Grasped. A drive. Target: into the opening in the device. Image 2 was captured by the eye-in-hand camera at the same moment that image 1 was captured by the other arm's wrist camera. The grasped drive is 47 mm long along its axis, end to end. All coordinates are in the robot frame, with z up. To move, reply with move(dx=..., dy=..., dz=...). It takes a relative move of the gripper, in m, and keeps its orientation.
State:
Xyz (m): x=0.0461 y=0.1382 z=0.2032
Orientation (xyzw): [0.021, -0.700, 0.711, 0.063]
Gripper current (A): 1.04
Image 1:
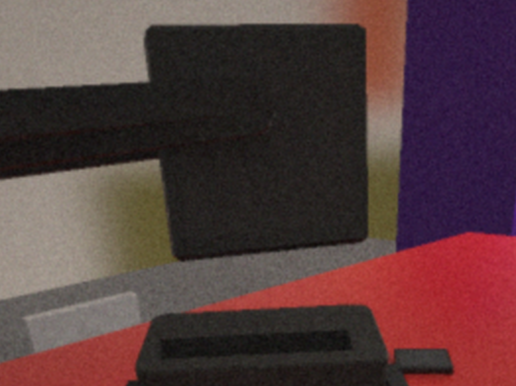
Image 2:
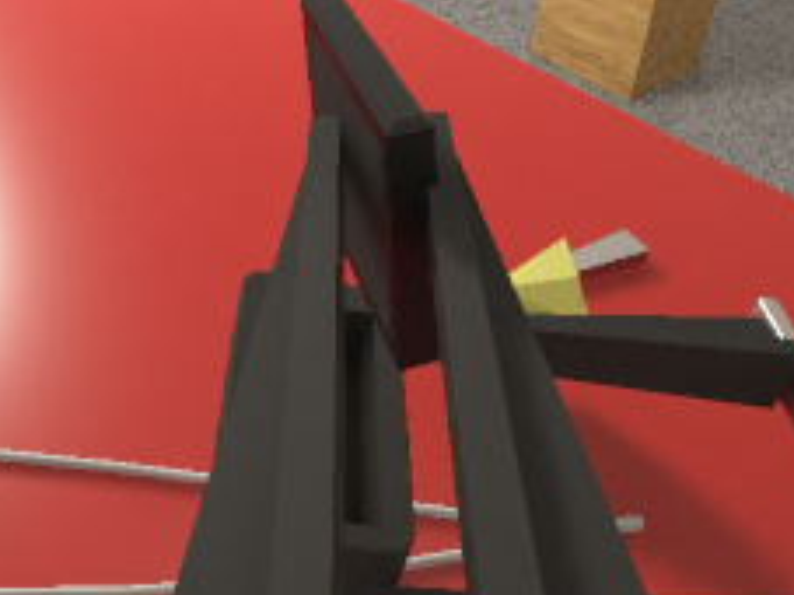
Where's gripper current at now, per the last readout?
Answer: 1.04 A

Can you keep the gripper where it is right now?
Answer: move(dx=0.0000, dy=0.0000, dz=0.0000)
